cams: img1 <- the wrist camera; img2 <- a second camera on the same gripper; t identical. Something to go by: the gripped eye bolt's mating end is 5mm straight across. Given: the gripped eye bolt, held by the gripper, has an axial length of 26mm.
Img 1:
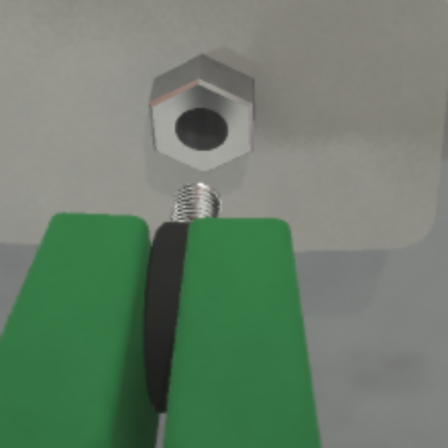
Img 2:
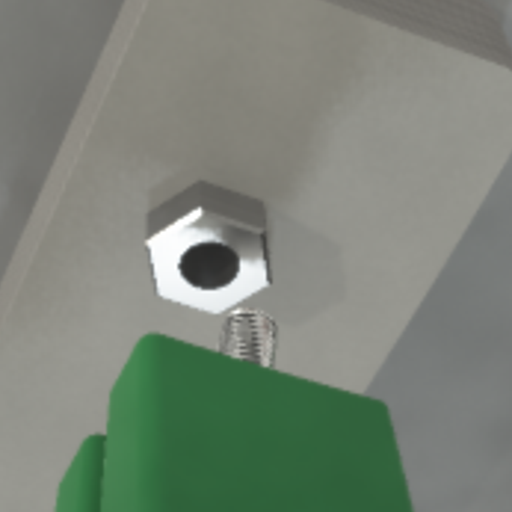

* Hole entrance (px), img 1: (201, 129)
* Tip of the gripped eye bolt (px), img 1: (197, 201)
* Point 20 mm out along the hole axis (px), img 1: (184, 261)
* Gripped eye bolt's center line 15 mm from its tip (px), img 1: (180, 296)
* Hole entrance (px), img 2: (209, 266)
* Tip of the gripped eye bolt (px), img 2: (249, 327)
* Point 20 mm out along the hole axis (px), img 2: (210, 411)
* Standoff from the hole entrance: 7.3 mm
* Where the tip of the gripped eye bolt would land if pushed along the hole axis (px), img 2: (247, 278)
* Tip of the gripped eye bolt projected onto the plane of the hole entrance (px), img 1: (203, 157)

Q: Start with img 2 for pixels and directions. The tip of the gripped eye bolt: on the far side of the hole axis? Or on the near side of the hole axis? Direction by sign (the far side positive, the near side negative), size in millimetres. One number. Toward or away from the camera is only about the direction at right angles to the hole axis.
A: +1.6

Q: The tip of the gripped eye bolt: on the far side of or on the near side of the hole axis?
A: Far side

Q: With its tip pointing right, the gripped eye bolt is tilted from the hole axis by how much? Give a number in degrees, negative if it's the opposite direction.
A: +6

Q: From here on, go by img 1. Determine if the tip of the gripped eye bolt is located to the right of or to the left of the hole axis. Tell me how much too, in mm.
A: 0.6 mm right

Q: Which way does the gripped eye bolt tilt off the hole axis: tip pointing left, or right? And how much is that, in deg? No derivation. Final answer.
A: 2 degrees right

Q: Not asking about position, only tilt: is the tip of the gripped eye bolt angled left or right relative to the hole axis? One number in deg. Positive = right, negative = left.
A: +2
